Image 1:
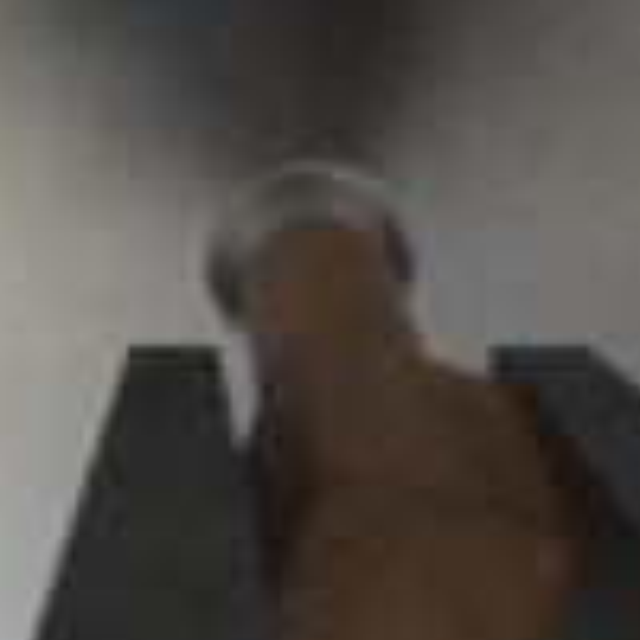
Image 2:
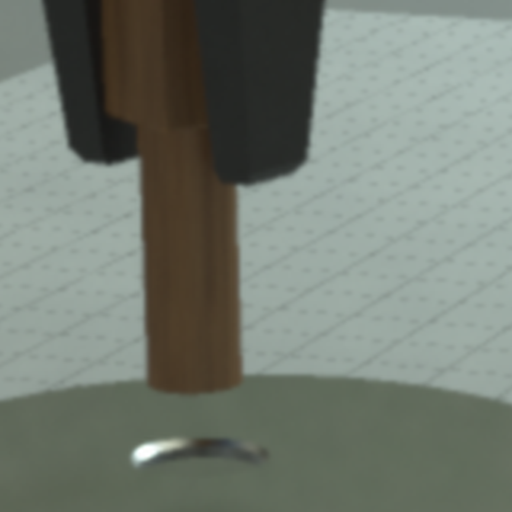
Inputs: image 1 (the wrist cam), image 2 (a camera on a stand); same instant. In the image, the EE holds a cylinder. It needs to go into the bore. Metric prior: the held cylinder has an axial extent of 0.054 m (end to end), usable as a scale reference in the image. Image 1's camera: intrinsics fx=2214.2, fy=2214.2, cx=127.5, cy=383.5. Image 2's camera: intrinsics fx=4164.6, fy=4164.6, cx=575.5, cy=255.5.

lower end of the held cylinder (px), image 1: (317, 290)
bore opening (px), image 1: (311, 265)
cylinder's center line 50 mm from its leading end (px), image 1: (396, 588)
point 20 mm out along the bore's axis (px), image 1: (332, 352)
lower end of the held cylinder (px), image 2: (194, 381)
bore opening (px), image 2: (200, 457)
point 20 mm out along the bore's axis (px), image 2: (196, 290)
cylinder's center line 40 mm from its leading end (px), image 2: (184, 41)
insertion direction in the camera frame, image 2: [0.00, 0.97, 0.23]
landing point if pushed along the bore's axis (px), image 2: (196, 459)
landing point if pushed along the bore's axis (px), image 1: (308, 253)

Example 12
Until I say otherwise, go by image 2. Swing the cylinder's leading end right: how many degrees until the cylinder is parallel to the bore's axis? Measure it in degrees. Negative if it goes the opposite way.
-0.3
